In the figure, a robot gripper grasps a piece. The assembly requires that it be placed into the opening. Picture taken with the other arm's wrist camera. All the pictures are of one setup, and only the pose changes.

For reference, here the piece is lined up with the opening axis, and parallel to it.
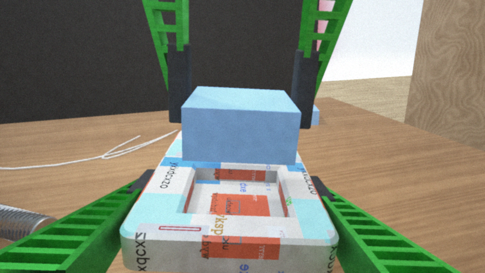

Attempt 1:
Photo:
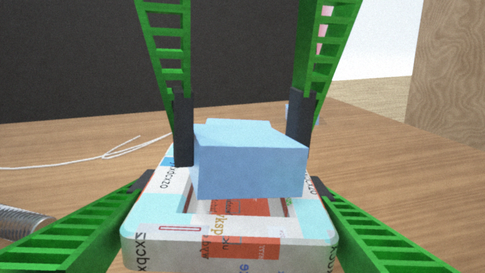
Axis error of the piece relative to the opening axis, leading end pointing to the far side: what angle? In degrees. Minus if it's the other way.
-7
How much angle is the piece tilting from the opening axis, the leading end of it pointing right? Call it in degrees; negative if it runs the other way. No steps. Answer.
-2
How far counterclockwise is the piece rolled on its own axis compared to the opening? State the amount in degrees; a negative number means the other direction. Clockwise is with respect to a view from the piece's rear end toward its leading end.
14
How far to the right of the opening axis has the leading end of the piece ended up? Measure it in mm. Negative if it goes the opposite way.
1
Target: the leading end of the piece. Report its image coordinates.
(238, 179)
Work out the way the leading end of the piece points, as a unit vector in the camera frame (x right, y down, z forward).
[-0.09, 0.97, 0.20]
